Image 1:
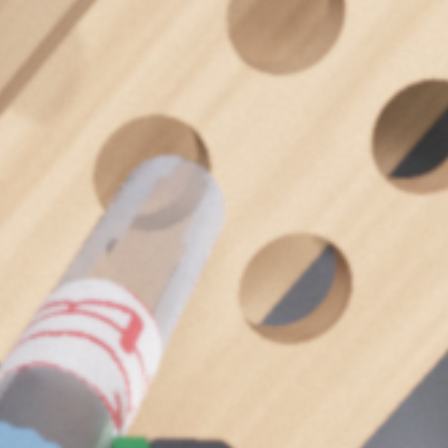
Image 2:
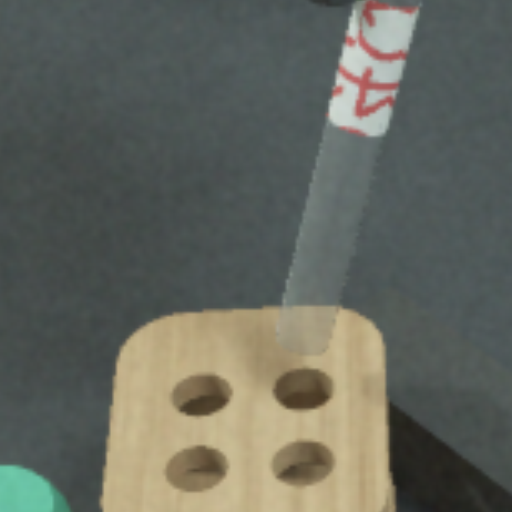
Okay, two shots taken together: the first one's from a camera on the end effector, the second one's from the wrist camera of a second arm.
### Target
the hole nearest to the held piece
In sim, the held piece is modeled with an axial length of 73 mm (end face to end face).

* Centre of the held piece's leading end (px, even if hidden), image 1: (172, 206)
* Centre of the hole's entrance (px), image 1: (152, 173)
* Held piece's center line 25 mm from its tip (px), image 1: (121, 296)
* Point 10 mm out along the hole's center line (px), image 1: (182, 207)
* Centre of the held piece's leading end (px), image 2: (301, 342)
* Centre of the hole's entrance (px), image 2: (303, 389)
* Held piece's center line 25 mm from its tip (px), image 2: (339, 193)
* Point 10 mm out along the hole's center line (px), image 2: (298, 341)
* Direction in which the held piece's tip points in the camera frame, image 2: [-0.25, 0.75, 0.62]
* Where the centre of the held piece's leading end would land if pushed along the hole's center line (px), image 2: (306, 387)
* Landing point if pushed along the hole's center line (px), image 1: (144, 174)
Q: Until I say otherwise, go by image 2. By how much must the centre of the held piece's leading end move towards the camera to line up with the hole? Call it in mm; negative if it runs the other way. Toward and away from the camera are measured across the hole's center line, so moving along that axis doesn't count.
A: 0.4
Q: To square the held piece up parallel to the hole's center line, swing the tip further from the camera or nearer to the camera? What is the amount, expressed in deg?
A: 12° further
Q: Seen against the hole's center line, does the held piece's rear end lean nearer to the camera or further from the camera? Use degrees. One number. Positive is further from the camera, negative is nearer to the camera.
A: 12
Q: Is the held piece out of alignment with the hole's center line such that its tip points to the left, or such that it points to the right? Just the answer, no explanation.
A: Left
